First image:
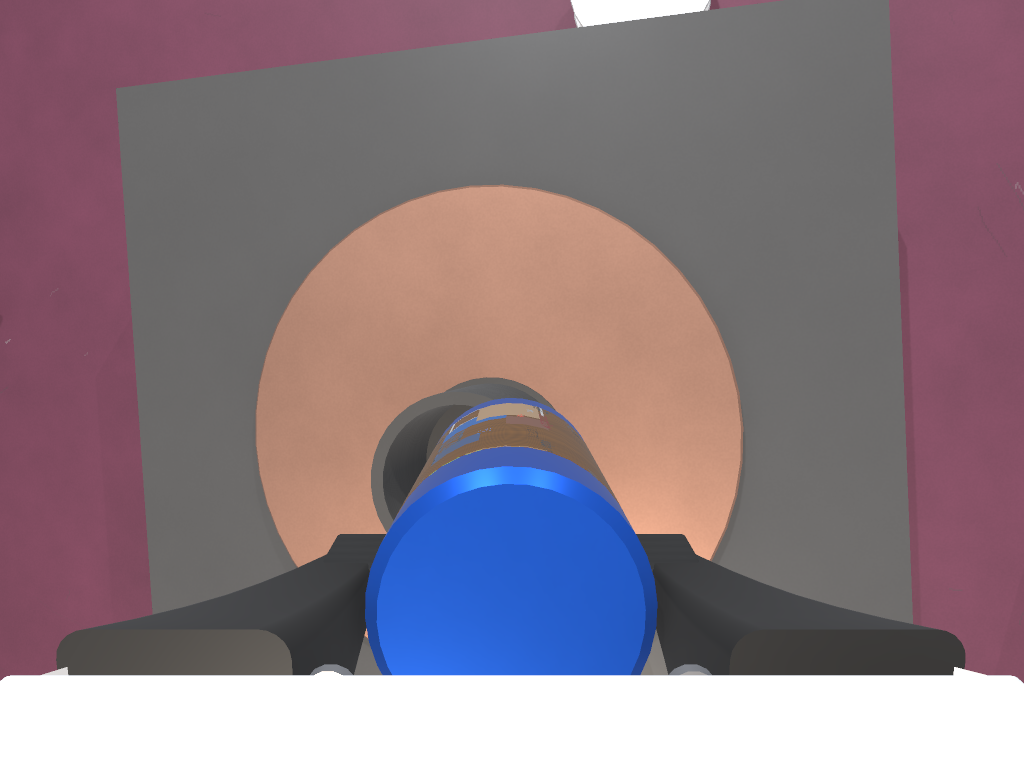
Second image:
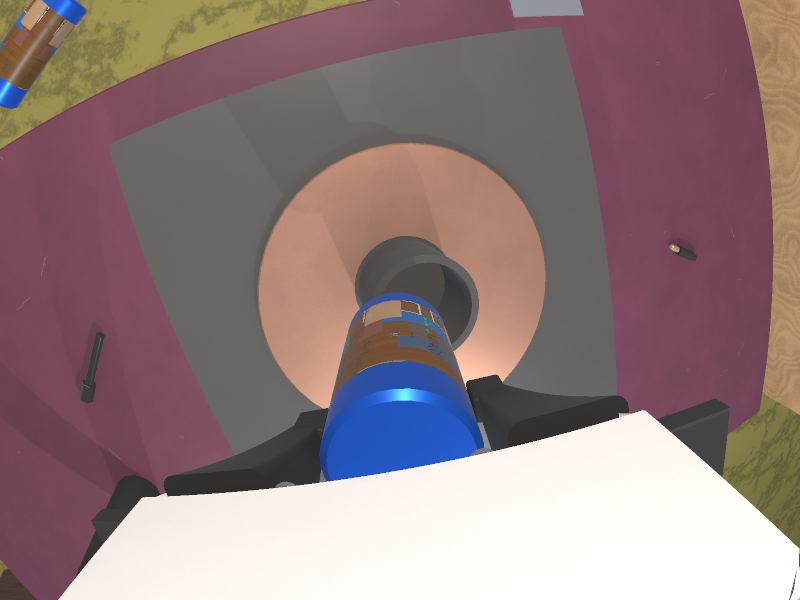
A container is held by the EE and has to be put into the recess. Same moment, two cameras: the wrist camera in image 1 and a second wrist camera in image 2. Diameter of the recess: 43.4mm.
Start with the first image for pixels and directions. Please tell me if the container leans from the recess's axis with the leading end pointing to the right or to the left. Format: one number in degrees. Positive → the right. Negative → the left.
-10

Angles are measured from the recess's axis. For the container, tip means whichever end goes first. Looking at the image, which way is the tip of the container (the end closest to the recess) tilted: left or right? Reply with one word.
left

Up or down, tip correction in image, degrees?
Down 2°

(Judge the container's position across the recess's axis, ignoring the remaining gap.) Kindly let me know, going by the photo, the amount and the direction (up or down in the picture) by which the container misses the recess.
Up, 4.3 mm

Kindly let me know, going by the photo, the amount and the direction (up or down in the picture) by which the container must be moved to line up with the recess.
Down, 4.3 mm

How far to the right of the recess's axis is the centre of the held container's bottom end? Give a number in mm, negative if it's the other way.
17.1

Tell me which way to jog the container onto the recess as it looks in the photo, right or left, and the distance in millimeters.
Left, 17.1 millimeters
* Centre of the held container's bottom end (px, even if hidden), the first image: [511, 477]
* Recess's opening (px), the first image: [458, 483]
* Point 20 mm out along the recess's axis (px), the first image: [437, 498]
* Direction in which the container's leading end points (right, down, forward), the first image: [0.00, -0.08, 1.00]
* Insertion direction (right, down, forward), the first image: [0.18, -0.04, 0.98]
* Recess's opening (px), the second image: [426, 310]
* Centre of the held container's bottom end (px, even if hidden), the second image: [397, 338]
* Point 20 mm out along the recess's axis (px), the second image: [439, 324]
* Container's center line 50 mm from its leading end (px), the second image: [399, 395]
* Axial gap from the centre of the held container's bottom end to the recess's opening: 12.1 mm
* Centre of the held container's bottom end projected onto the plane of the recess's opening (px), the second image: [391, 329]
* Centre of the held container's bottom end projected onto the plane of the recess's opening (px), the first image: [519, 469]
